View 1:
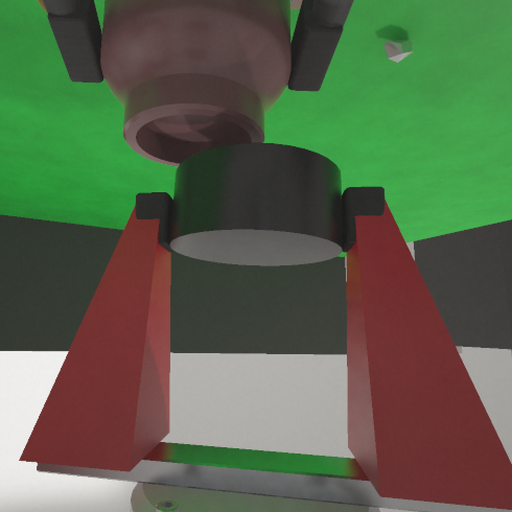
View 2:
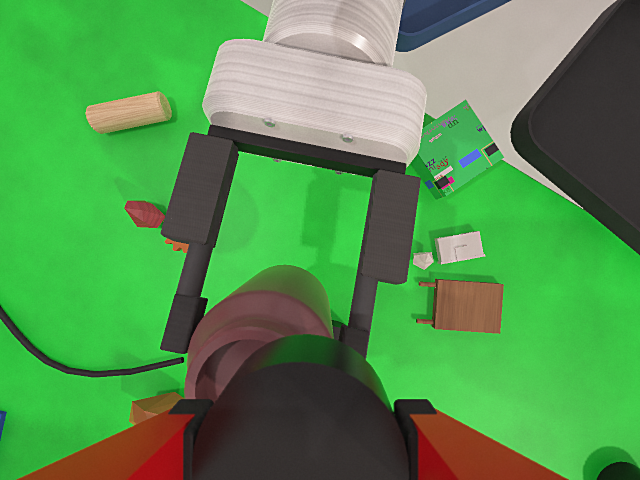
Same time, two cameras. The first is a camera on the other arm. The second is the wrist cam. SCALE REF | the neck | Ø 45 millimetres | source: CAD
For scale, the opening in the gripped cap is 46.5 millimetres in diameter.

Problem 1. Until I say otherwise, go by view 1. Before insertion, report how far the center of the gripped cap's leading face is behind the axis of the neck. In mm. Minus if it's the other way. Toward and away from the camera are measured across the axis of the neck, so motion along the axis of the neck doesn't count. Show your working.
View 1: leading end at [256, 180], neck at [194, 143]
View 2: leading end at [306, 417], neck at [249, 392]
Let g be the gap along the axis, d the offset away from view 1's camera, and s the offset to the right in view 1
s ≈ 19.7 mm
In view 1 it looks 10.3 mm out along the axis: 0.91 g + 0.42 d - 0.04 s = 10.3
In view 2 it looks 0.2 mm out along the axis: 0.5 g + 0.83 d - 0.23 s = 0.2
Solving: g = 13.2 mm, d = -2.3 mm
Final answer: -2.3

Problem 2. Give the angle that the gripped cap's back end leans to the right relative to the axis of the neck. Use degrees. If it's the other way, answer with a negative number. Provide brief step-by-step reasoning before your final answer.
Leading end at [256, 180]
20 mm back along its center line: [253, 243]
If it were straight, that would be at [255, 244]
The difference has a component of 2.1 px to the left
At about 3.36 px/mm, that's 2.1 / 3.36 = 0.6 mm
Its back end leans asin(0.6 / 20) = 2° that way, so its leading end points to the right
Final answer: -2

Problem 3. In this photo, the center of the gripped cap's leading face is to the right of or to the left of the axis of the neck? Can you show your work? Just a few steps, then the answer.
Leading end at [256, 180], neck at [194, 143]
Gap along the axis ≈ 13.0 mm
Pushed straight on, it lands at [256, 141]
Its miss has a component of 62.0 px to the right
Scale that way ≈ 3.15 px/mm
Offset = 62.0 / 3.15 = 19.7 mm
Final answer: right

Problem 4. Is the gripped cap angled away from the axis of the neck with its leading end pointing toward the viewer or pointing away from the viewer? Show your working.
If it were straight, the gripped cap would be seen about 71° from end-on
It's seen about 68° from end-on
Its back end leans 71 - 68 = 3° toward the viewer, so its leading end points away from the viewer
Final answer: away

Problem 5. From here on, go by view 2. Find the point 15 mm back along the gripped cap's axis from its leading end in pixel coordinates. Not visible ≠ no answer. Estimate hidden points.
[302, 450]

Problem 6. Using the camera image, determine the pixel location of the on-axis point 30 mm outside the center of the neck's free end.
[222, 456]

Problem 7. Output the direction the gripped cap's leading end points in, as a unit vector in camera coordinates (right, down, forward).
[0.03, 0.01, 1.00]

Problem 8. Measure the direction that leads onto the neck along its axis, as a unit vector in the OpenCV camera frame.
[0.00, -0.04, 1.00]

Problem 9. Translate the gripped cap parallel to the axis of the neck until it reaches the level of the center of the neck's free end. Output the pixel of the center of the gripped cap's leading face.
[307, 394]

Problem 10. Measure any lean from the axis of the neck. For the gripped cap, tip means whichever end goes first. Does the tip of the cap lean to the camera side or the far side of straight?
It leans to the far side, by 2°.

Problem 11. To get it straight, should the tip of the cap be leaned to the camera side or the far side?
Lean it 2° to the camera side.
